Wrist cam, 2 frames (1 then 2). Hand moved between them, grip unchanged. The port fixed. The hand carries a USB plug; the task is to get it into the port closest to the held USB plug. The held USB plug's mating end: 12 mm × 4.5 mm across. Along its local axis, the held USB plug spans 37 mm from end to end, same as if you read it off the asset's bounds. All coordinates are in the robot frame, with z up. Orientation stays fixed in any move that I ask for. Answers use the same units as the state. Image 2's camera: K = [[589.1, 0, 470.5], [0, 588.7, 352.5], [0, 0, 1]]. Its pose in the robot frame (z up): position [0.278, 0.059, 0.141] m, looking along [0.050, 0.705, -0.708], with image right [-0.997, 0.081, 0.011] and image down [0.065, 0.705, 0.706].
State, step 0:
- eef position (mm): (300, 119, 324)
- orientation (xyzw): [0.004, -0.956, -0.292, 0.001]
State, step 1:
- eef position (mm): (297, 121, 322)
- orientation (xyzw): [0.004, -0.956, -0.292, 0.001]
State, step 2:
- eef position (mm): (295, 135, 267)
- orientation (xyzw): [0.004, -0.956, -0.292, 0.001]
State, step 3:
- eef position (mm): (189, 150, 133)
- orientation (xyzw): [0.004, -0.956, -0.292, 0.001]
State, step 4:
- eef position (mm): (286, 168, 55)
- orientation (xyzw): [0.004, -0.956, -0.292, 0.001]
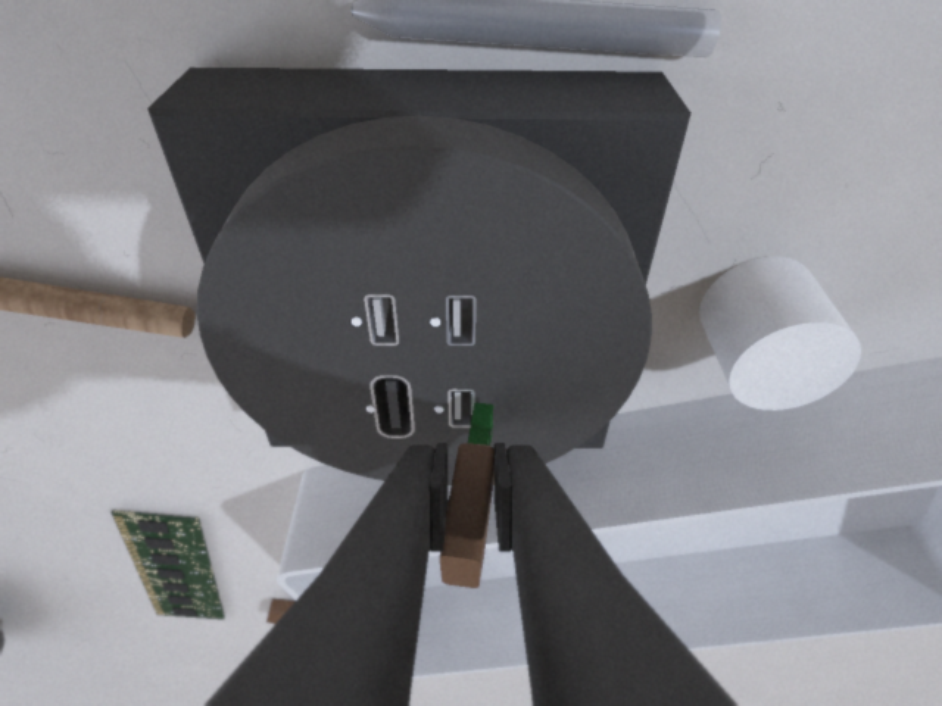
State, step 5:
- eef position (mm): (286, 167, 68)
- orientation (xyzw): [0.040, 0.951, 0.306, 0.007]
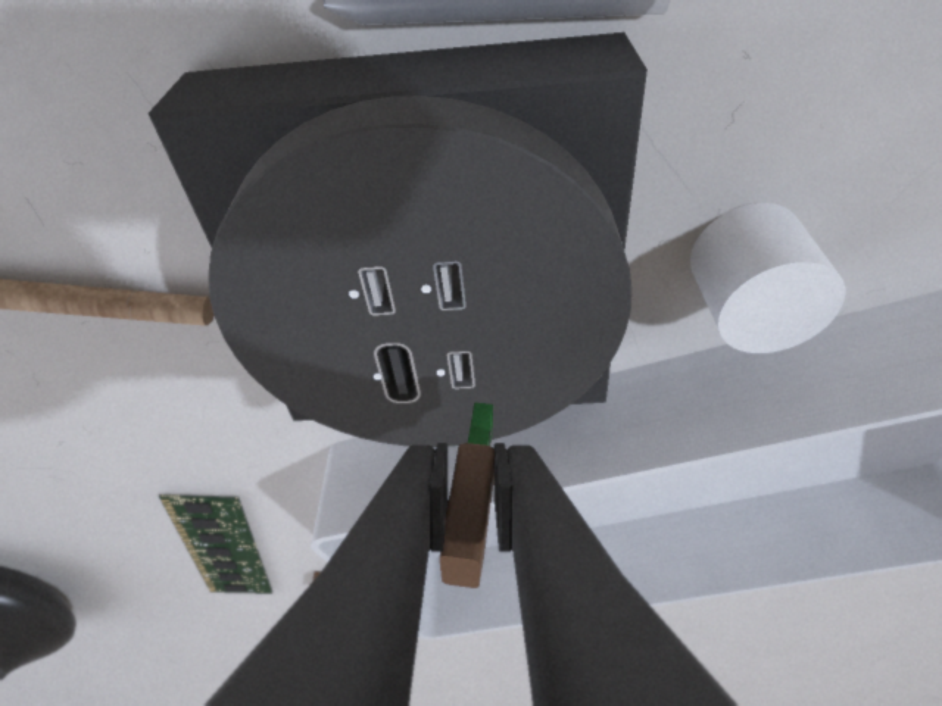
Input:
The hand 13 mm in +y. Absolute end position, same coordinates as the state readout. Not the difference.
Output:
(286, 180, 68)

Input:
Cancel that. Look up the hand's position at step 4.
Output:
(286, 168, 55)

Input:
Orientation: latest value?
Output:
[0.040, 0.951, 0.306, 0.007]
